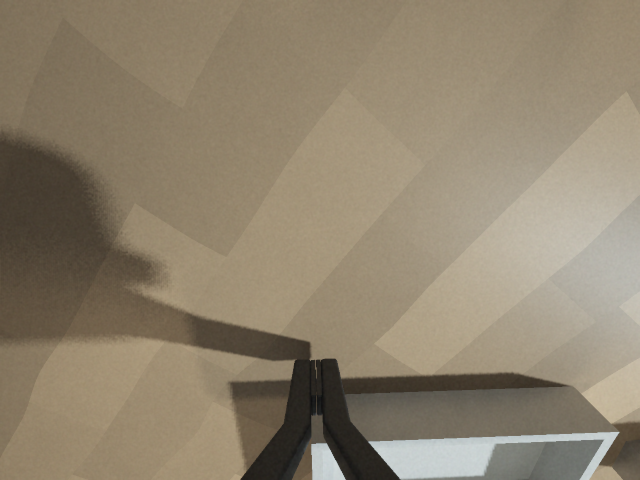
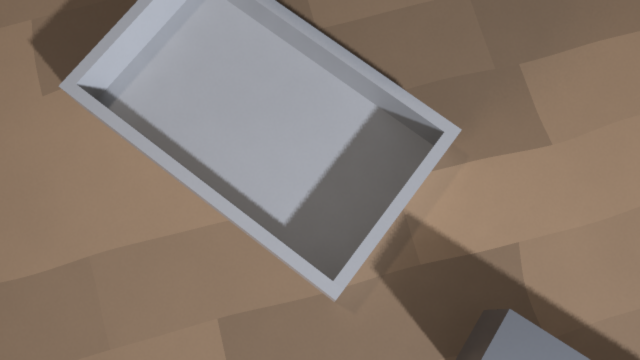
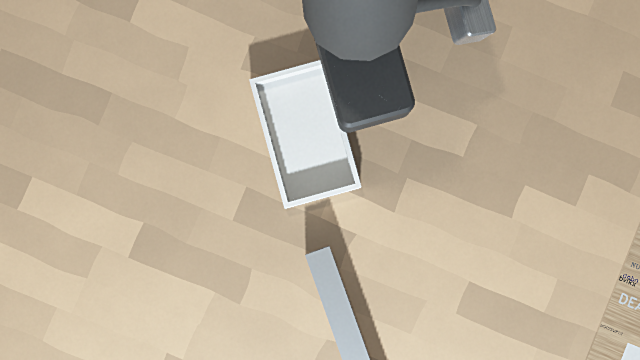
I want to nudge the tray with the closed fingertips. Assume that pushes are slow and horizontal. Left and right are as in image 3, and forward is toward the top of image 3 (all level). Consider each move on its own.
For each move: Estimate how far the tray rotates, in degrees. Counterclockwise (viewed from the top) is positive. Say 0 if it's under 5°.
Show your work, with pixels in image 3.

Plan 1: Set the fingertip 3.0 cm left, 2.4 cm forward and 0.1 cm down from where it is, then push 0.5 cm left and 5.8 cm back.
Center of mass: (305, 134)
Path: (315, 29) to (309, 96)
The line of the push goes through the center of mass.
That leaves almost no lever to turn it.
Answer: 0

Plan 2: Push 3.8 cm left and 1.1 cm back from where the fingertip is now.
Center of mass: (305, 134)
Path: (350, 57) to (306, 69)
Looking along the push, its line passes 5.4 cm right of the center of mass.
Pushing on the right turns it counterclockwise.
Answer: 14

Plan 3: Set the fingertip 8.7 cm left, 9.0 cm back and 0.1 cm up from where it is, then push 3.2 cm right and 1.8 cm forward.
Center of mass: (305, 134)
Path: (249, 161) to (287, 140)
Looking along the push, its line passes 0.3 cm left of the center of mass.
That leaves almost no lever to turn it.
Answer: 0

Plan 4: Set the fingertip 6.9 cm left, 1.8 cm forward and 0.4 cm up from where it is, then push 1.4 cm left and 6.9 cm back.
Center of mass: (305, 134)
Path: (269, 35) to (253, 115)
Looking along the push, its line passes 4.6 cm right of the center of mass.
Pushing on the right turns it counterclockwise.
Answer: 25

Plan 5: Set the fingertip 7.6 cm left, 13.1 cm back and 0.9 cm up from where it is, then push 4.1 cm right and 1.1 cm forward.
Center of mass: (305, 134)
Path: (261, 209) to (309, 196)
Looking along the push, its line passes 5.2 cm right of the center of mass.
Pushing on the right turns it counterclockwise.
Answer: 18

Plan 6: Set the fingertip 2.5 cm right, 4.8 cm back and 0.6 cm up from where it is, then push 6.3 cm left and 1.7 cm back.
Center of mass: (305, 134)
Path: (379, 112) to (306, 132)
Looking along the push, its line passes 0.1 cm right of the center of mass.
That leaves almost no lever to turn it.
Answer: 0

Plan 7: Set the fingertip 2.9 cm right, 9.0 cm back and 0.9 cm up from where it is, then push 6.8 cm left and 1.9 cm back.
Center of mass: (305, 134)
Path: (385, 160) to (304, 182)
Looking along the push, its line passes 4.0 cm left of the center of mass.
Pushing on the left turns it clockwise.
Answer: -34

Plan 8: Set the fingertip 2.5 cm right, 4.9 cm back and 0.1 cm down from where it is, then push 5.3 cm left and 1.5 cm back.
Center of mass: (305, 134)
Path: (379, 113) to (318, 130)
The line of the push goes through the center of mass.
That leaves almost no lever to turn it.
Answer: 0
